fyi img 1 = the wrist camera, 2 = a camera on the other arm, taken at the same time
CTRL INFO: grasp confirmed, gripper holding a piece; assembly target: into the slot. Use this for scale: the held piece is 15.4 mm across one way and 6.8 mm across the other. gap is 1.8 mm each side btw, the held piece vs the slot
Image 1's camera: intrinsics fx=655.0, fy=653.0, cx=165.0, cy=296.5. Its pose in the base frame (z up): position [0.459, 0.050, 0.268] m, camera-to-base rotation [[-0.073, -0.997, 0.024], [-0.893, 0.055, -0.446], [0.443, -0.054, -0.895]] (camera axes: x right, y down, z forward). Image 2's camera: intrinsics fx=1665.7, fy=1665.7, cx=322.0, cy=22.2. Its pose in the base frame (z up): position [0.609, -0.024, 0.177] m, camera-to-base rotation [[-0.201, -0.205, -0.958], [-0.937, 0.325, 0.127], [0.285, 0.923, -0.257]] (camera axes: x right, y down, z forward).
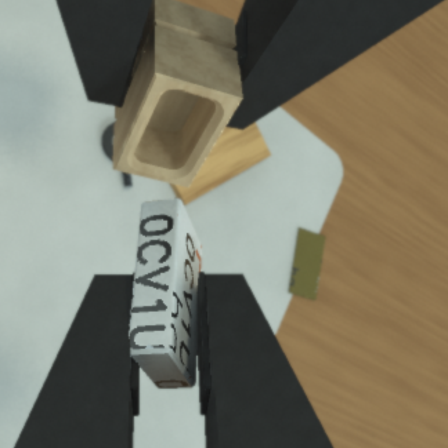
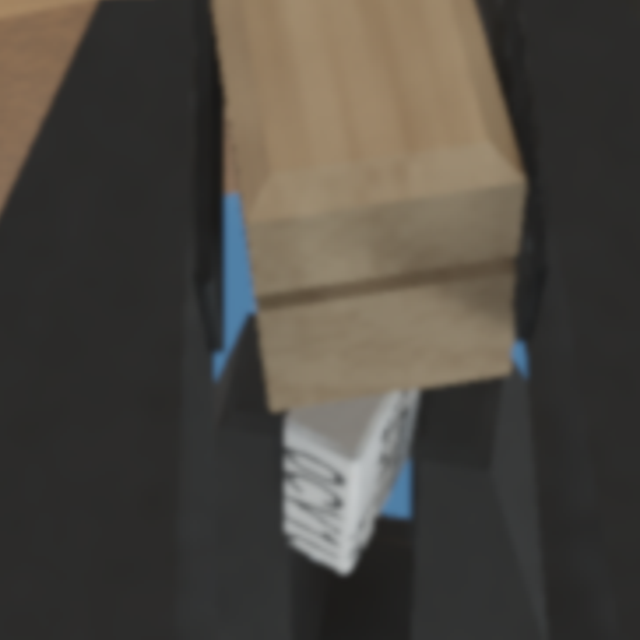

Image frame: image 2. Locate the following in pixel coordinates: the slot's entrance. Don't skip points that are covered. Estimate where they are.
[360, 242]
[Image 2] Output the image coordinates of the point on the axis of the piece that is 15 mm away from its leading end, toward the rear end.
[357, 436]
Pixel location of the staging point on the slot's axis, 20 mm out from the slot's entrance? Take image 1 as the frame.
[176, 223]
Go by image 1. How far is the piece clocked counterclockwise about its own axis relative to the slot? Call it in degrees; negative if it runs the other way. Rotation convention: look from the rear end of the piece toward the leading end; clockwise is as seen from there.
36
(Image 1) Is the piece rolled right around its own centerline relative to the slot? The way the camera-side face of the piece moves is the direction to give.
No
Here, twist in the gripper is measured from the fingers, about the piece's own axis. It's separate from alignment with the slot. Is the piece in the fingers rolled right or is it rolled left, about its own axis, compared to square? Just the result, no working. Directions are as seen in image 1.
Left
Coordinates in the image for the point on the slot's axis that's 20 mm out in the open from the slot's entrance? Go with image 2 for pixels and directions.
[366, 381]
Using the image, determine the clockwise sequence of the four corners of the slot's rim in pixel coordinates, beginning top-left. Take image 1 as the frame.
[165, 91], [221, 107], [180, 177], [130, 164]
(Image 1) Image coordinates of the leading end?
[173, 224]
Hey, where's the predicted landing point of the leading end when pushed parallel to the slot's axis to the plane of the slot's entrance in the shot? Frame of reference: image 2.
[357, 226]
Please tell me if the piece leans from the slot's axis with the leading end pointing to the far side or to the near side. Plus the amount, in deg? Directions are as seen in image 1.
4° to the near side
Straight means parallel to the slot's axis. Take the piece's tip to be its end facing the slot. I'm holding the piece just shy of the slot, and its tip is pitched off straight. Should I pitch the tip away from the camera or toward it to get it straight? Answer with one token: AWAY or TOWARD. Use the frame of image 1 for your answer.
AWAY
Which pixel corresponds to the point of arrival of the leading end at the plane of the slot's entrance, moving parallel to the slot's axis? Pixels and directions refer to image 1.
[171, 142]
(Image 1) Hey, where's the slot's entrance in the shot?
[173, 137]
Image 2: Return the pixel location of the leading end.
[363, 362]
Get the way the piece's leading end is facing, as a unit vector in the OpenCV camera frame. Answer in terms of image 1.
[0.06, -0.88, 0.46]
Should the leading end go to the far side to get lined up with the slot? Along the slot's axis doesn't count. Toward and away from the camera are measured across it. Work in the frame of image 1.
No
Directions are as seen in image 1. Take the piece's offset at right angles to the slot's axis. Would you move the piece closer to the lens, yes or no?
Yes
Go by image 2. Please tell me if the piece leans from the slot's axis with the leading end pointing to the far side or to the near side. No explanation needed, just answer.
Near side
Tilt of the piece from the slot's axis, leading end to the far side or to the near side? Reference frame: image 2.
Near side
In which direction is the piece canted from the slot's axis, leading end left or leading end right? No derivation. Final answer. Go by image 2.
Right
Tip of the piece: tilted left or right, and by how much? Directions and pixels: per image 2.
Right by 3°
